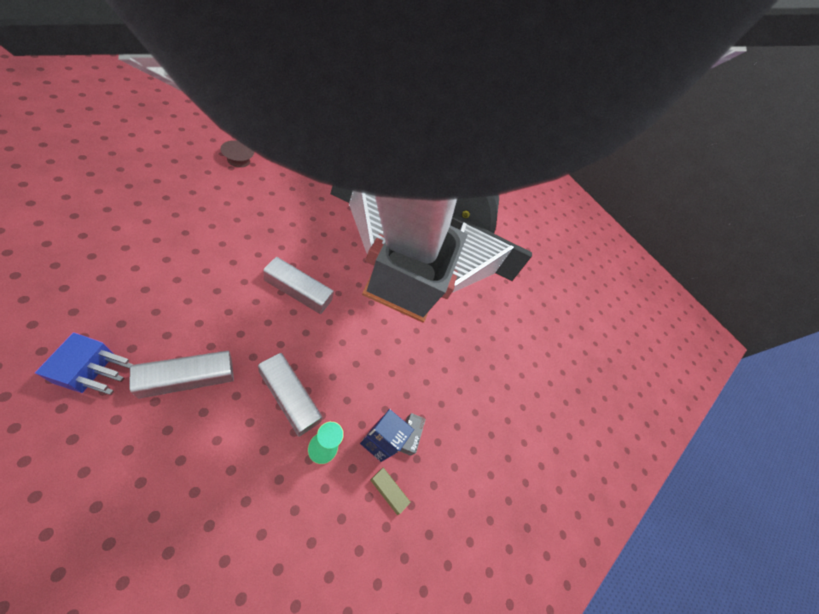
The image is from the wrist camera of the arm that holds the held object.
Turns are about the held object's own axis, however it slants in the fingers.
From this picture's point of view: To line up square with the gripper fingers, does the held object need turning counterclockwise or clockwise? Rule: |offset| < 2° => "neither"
Counterclockwise
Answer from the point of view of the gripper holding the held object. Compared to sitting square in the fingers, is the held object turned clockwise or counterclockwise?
Clockwise
